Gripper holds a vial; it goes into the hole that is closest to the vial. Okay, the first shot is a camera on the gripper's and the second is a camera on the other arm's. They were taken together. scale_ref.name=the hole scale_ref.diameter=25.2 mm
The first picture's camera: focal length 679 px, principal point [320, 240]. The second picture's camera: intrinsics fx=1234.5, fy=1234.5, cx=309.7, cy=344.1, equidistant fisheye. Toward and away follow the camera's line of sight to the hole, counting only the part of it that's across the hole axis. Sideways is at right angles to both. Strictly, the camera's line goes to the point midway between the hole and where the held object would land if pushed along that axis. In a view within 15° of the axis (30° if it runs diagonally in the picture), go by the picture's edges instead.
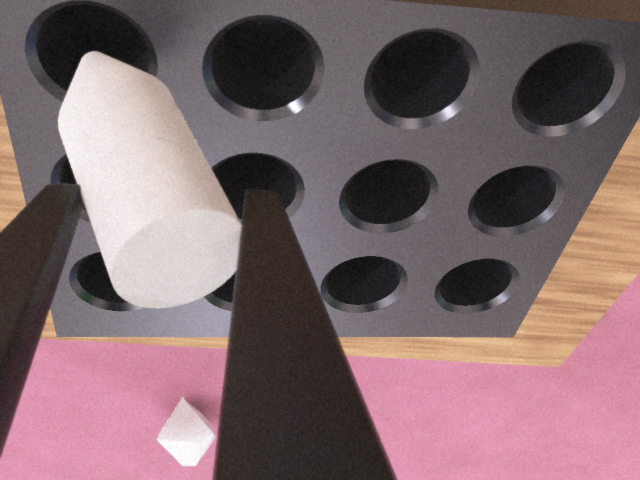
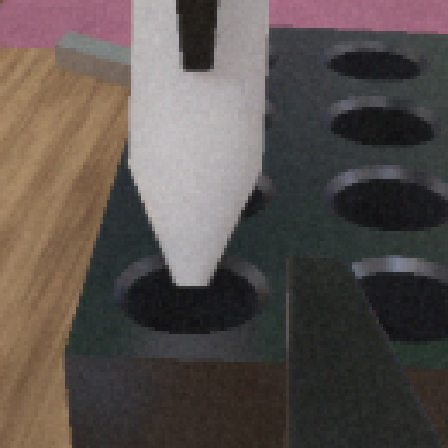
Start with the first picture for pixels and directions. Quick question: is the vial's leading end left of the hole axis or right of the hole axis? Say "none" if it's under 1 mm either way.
none
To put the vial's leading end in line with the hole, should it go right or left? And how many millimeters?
0 mm
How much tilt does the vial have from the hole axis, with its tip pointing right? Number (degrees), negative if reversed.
-19
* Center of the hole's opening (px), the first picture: [92, 60]
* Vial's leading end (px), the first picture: [94, 63]
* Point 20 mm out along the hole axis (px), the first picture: [80, 111]
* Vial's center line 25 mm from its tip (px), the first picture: [122, 127]
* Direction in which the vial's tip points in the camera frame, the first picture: [-0.43, -0.69, 0.58]
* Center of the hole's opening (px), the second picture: [191, 290]
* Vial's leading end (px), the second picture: [191, 283]
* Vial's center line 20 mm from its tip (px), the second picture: [194, 175]
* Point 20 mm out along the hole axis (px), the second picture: [190, 194]
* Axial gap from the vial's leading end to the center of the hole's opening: 1 mm
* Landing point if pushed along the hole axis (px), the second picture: [191, 288]
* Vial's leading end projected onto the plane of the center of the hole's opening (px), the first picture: [94, 60]
